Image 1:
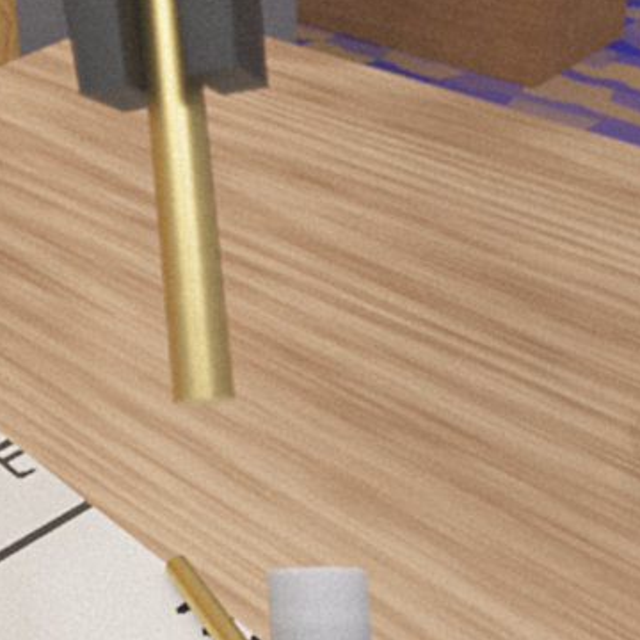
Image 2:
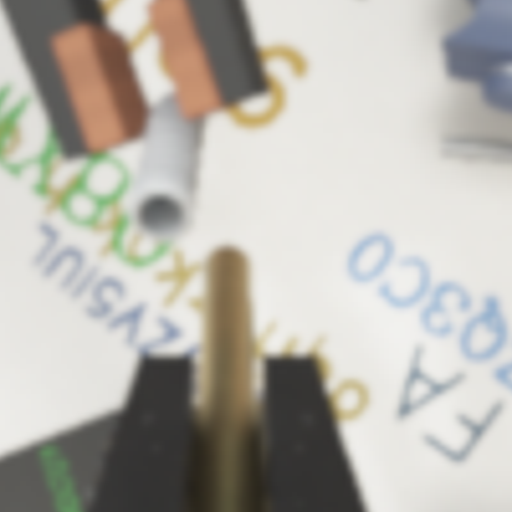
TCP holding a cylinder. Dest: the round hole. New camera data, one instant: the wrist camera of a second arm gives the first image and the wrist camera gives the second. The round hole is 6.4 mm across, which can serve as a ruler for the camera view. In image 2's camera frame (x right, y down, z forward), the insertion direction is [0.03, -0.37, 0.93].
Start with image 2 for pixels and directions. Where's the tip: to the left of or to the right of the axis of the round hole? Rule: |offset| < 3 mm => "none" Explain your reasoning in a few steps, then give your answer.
Tip at [227, 266], round hole at [161, 215]
Gap along the axis ≈ 15.3 mm
Pushed straight in, it lands at [231, 206]
Its miss has a component of 69.1 px to the right
Scale that way ≈ 7.7 px/mm
Offset = 69.1 / 7.7 = 9.0 mm
=> Right
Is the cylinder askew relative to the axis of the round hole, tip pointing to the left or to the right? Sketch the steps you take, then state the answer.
Tip at [227, 266]
30 mm back along its center line: [227, 410]
If it were straight, that would be at [217, 423]
The difference has a component of 8.5 px to the right
At about 10.41 px/mm, that's 8.5 / 10.41 = 0.8 mm
Its tail end leans asin(0.8 / 30) = 2° that way, so its tip points to the left
=> Left
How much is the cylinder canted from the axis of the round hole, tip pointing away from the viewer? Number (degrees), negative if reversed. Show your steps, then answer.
If it were straight, the cylinder would be seen about 31° from end-on
It's seen about 28° from end-on
Its tail end leans 31 - 28 = 3° toward the viewer, so its tip points away from the viewer
=> 3
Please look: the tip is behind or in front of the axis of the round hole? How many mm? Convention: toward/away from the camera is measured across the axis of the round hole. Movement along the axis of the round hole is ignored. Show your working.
Image 2: tip at [227, 266], round hole at [161, 215]
Image 1: tip at [204, 401], round hole at [315, 569]
Let g be the gap along the axis, d the offset away from image 2's camera, and s the offset to the right in image 2
s ≈ 9.0 mm
In image 2 it looks 4.6 mm out along the axis: 0.48 g + 0.88 d - 0.05 s = 4.6
In image 1 it looks 15.3 mm out along the axis: 1.0 g - 0.04 d - 0.01 s = 15.3
Solving: g = 15.3 mm, d = -2.6 mm
=> In front, 2.6 mm
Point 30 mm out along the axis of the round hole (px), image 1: [291, 247]
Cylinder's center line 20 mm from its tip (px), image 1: [185, 200]
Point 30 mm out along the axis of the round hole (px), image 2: [138, 345]
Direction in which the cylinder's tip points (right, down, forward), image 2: [0.00, -0.32, 0.95]
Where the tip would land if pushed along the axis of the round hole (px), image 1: [212, 570]
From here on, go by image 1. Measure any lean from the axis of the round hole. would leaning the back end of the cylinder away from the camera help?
yes
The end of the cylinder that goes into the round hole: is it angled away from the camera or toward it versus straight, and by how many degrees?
Away from the camera, 2°
